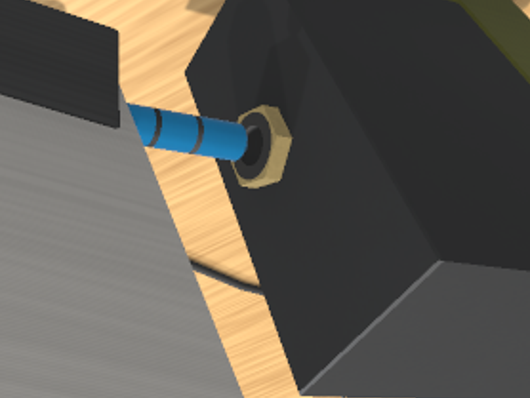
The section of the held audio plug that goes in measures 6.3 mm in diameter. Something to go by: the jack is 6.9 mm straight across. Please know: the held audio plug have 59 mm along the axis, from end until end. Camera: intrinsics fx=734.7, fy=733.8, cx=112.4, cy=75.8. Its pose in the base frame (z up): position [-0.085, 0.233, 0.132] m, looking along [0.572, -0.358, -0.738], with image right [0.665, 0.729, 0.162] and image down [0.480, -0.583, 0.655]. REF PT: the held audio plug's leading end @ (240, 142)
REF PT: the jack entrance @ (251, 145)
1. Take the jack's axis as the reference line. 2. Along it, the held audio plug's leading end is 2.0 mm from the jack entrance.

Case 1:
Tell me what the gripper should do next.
It's lined up and straight, so guide it straight in.

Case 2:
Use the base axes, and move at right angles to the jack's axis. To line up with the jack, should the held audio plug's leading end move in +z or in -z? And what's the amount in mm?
0 mm

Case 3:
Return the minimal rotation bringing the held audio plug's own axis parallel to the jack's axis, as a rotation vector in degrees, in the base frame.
[0, 0, 0]

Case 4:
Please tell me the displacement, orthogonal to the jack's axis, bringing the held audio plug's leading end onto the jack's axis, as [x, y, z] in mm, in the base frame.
[0.0, 0.0, 0.2]
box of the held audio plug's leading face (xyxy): [233, 129, 248, 155]
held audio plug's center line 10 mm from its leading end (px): (188, 133)
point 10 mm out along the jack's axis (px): (199, 136)
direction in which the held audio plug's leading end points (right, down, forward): [0.92, 0.18, 0.36]
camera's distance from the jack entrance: 12.7 cm
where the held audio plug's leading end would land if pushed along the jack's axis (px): (250, 144)
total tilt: 0°
